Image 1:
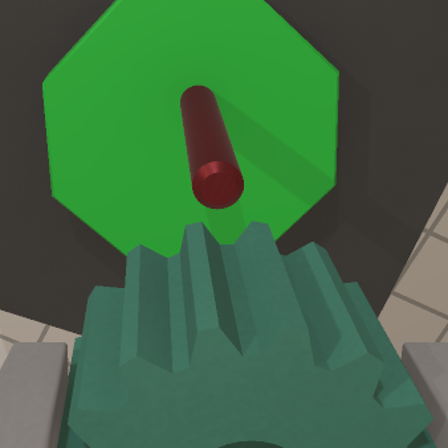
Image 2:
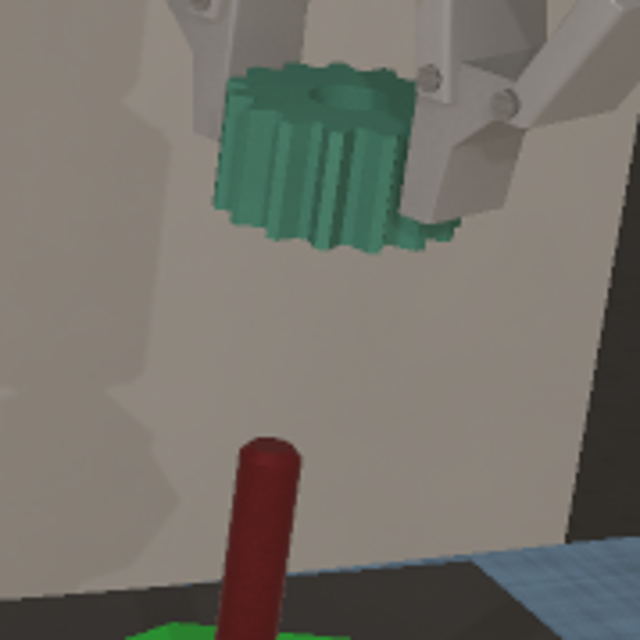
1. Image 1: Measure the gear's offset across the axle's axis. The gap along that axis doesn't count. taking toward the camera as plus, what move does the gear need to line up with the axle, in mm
+2.7 mm
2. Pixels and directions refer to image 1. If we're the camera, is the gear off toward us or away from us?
away from us
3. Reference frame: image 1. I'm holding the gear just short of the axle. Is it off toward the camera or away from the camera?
It's off away from the camera.
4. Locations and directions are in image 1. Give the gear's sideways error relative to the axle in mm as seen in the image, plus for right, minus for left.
-4.4 mm
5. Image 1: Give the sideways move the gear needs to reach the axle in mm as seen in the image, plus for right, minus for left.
+4.4 mm
